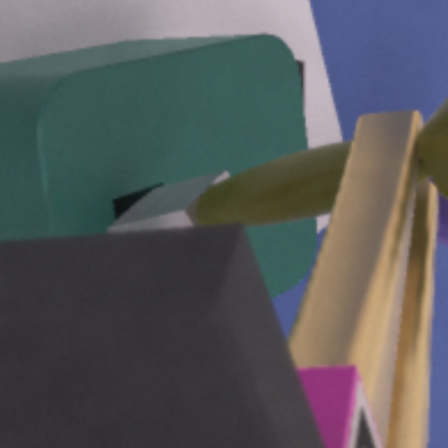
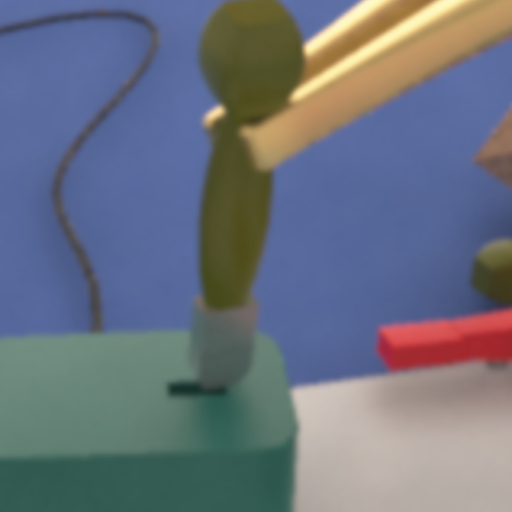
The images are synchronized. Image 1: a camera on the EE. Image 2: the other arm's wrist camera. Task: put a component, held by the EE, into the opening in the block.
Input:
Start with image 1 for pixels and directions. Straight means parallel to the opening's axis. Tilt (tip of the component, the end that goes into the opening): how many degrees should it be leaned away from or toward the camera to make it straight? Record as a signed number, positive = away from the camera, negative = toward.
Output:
-6.6°

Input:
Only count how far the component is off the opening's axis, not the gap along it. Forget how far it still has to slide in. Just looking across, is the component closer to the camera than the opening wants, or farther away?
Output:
closer

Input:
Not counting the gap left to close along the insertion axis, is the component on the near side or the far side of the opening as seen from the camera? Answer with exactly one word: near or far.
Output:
near

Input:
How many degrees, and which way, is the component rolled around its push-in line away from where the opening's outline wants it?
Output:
18.2° counterclockwise.

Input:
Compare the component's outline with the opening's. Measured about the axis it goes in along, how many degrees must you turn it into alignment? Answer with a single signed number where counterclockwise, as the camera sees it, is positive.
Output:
-18.2 degrees

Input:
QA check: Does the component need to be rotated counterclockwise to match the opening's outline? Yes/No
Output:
No

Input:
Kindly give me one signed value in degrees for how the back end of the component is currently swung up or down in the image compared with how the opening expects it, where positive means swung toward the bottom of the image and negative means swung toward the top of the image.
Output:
-11.1°

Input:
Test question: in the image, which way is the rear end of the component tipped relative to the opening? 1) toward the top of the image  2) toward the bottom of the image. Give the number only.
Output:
1

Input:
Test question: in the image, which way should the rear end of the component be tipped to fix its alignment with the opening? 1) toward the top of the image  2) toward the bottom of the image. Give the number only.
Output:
2

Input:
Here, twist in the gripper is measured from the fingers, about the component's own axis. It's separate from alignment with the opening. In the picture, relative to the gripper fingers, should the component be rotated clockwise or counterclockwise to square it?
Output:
It should be rotated counterclockwise.

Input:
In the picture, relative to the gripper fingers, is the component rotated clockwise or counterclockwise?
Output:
It's rotated clockwise.

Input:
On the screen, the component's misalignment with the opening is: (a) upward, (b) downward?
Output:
(b) downward

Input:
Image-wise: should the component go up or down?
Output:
Up

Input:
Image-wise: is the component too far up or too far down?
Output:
Too far down
